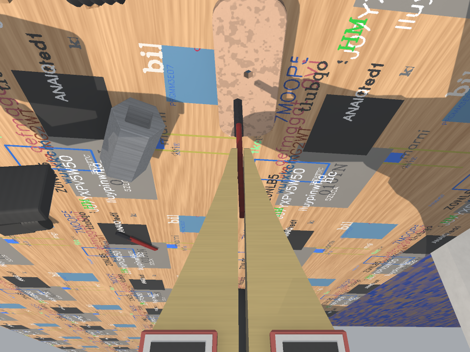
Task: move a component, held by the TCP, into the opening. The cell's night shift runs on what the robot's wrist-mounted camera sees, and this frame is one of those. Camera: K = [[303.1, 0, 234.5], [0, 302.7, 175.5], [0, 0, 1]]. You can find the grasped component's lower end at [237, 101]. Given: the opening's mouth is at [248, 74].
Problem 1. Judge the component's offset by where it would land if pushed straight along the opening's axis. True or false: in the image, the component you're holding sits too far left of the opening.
True

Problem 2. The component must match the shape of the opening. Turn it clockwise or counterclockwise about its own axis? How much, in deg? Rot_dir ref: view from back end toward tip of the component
Hard to tell from this view: probably between 7 degrees clockwise and 24 degrees counterclockwise. I'd look again from closer, or from another side.

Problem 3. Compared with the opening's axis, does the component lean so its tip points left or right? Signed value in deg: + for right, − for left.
-1

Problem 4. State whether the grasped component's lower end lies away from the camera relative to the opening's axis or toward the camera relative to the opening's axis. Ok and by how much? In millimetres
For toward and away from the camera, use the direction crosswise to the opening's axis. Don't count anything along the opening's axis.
0 mm

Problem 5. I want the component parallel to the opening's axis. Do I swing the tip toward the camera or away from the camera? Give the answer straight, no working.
Away

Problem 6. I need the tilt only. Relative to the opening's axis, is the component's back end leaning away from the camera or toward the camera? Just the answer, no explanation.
Away
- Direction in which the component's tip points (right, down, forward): [-0.02, -0.86, 0.52]
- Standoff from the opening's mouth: 19 mm
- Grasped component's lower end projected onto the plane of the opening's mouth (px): [237, 74]
